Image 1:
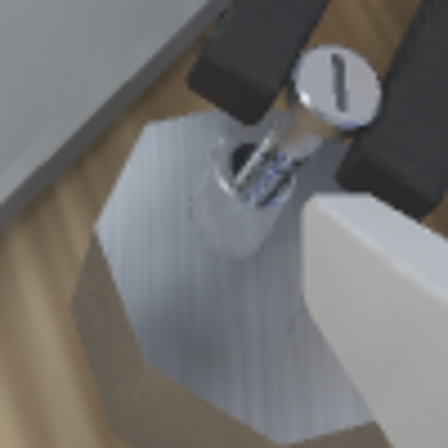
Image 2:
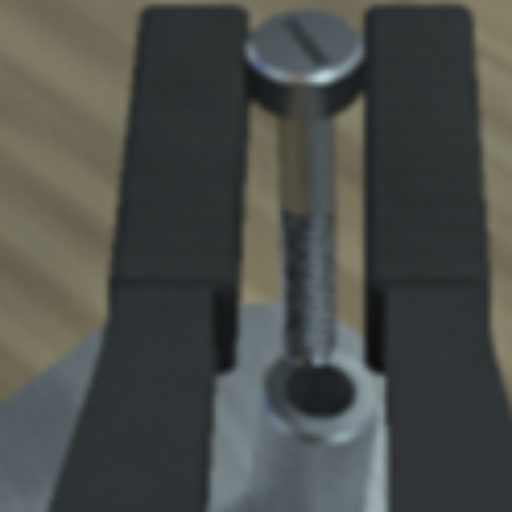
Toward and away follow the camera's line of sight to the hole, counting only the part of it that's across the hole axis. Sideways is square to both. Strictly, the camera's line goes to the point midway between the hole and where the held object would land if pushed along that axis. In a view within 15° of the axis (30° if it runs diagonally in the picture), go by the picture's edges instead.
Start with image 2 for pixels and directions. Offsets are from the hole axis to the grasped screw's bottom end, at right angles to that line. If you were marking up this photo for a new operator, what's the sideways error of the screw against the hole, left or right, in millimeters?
Left, 1.2 mm

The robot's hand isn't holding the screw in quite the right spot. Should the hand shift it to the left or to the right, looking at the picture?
It should shift it to the right.

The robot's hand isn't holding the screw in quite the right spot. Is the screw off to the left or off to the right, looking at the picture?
It's off to the left.

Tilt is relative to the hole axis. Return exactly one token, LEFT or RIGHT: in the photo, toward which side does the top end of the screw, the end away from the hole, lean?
LEFT

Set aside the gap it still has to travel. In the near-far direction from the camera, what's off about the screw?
It's too far from the camera.

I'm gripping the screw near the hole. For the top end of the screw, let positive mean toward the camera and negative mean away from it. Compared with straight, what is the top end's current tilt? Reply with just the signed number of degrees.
-4

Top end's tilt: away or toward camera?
away

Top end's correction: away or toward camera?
toward
